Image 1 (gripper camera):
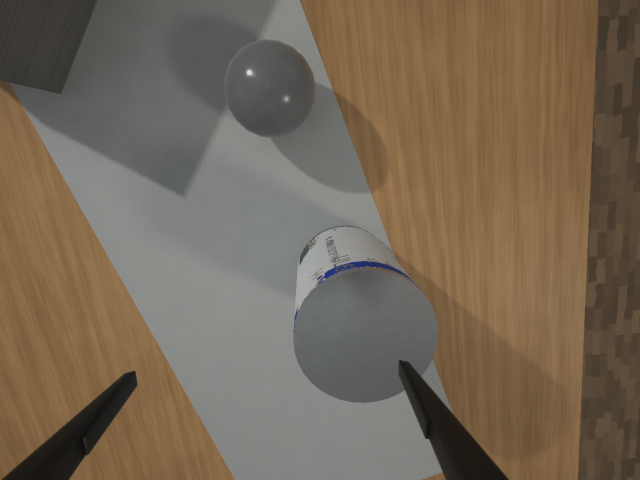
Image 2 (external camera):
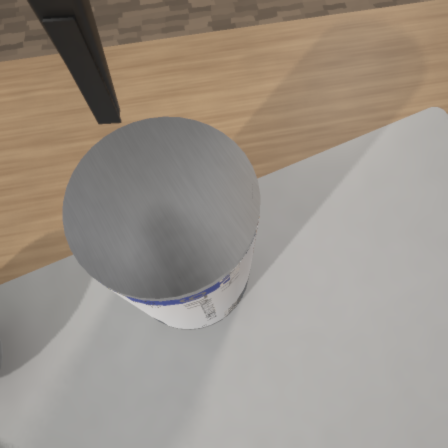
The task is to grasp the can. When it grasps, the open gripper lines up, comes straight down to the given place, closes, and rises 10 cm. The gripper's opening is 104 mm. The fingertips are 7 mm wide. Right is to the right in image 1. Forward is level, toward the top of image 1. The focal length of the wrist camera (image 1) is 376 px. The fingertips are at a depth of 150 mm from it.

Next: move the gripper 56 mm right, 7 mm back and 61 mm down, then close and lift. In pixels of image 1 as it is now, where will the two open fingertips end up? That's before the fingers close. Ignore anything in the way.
[286, 321] and [468, 315]

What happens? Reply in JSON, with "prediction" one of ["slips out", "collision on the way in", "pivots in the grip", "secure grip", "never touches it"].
{"prediction": "secure grip"}

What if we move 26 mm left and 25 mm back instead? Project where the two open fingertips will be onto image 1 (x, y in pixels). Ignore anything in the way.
[77, 433] and [332, 421]

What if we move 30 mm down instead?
[164, 340] and [383, 332]

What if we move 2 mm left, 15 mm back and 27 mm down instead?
[160, 373] and [378, 364]
